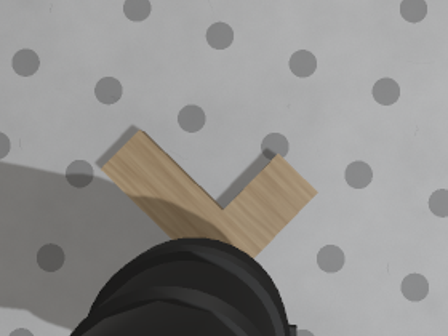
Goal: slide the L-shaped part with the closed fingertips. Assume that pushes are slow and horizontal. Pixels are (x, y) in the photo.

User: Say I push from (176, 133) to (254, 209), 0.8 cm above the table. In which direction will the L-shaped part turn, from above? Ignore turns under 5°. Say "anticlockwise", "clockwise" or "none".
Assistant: clockwise
